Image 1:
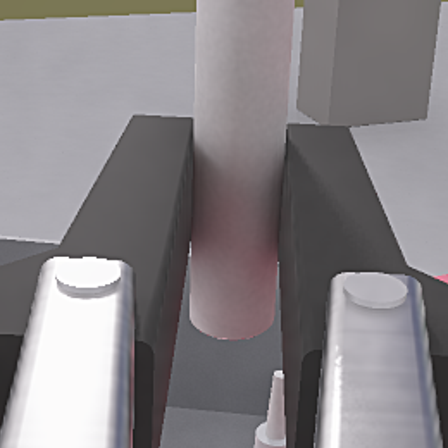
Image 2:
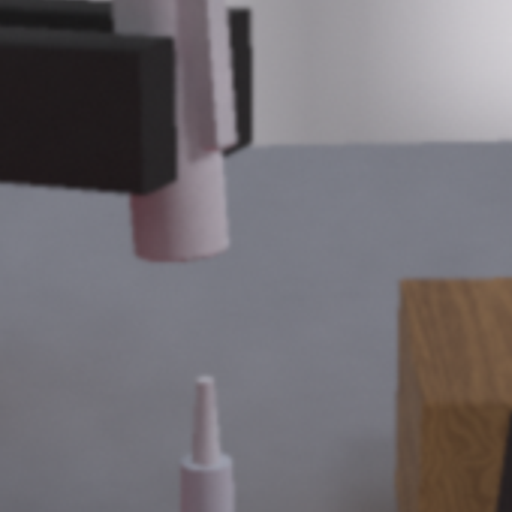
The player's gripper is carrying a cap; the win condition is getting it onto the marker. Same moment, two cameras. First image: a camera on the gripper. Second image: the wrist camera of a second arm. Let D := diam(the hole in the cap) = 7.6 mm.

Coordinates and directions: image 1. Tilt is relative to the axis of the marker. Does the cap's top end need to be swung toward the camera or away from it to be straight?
The top end needs to be swung away from the camera.
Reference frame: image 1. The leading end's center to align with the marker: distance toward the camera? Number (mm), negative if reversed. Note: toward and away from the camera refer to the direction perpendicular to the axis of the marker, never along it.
-6.4
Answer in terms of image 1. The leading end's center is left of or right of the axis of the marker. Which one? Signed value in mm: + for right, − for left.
-6.6
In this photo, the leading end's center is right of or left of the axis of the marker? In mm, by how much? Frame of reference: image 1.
6.6 mm left
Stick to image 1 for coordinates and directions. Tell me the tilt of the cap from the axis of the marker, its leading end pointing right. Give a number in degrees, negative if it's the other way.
0
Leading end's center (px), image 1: [231, 316]
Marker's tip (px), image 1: [280, 373]
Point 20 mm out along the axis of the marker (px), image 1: [291, 235]
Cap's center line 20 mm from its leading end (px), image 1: [238, 167]
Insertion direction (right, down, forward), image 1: [-0.06, 0.93, 0.35]
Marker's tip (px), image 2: [205, 379]
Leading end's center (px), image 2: [181, 251]
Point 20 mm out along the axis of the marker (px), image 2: [202, 196]
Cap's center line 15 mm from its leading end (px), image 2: [170, 113]
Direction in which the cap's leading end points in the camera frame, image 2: [0.10, 0.94, 0.32]
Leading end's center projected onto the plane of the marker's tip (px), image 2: [183, 353]
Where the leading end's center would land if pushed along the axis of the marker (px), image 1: [227, 398]
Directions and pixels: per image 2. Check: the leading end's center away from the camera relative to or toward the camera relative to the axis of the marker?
Away
